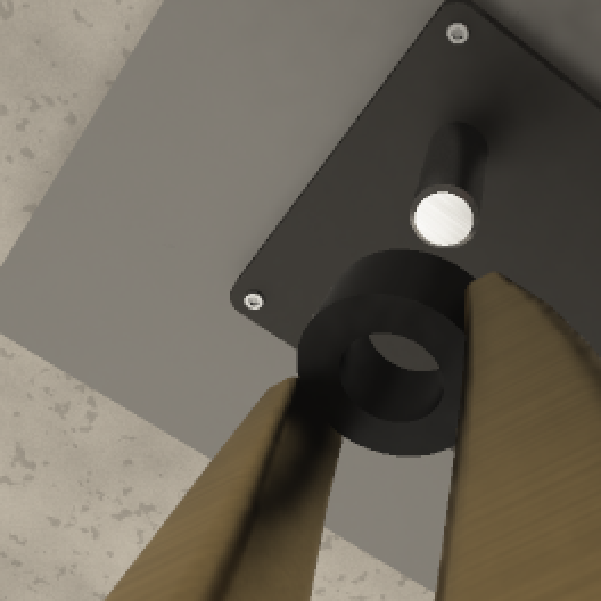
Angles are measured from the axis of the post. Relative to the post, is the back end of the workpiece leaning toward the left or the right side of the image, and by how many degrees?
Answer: Toward the left side, 8 degrees
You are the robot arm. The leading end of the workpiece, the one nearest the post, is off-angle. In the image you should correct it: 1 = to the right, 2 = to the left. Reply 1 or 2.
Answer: 2
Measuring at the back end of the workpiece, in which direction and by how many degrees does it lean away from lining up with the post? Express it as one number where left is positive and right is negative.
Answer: +8°
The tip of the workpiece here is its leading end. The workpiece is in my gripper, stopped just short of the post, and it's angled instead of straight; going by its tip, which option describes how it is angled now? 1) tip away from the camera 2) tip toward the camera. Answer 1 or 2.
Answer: 2
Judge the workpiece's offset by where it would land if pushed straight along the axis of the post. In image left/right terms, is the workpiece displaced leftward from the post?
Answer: Yes
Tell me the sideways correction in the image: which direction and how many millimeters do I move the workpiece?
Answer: Right, 1 mm
